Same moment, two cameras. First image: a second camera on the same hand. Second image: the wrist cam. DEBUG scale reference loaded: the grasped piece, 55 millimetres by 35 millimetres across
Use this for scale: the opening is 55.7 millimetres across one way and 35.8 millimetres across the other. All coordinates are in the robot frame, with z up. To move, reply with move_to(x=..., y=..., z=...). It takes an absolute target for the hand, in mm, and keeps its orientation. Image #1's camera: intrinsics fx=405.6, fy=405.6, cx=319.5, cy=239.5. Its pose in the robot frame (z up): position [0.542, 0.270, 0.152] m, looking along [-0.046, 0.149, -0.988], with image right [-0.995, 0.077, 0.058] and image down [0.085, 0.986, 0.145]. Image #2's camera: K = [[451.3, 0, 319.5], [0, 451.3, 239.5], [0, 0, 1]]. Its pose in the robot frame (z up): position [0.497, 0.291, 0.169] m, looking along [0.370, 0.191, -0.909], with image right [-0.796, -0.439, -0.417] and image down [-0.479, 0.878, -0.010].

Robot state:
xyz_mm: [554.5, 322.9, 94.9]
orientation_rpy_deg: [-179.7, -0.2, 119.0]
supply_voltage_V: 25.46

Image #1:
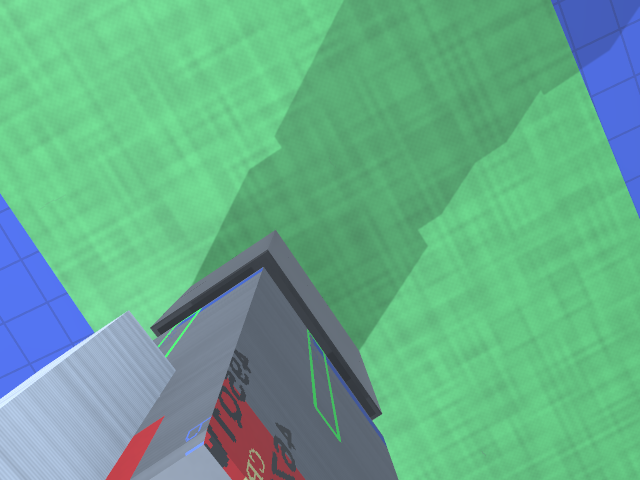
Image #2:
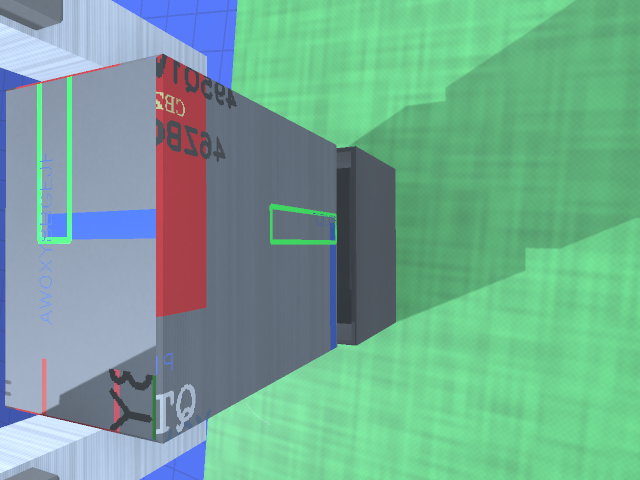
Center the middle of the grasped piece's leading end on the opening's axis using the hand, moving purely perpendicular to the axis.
move_to(x=554.8, y=323.1, z=94.9)
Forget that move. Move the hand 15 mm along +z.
move_to(x=554.5, y=322.9, z=109.9)
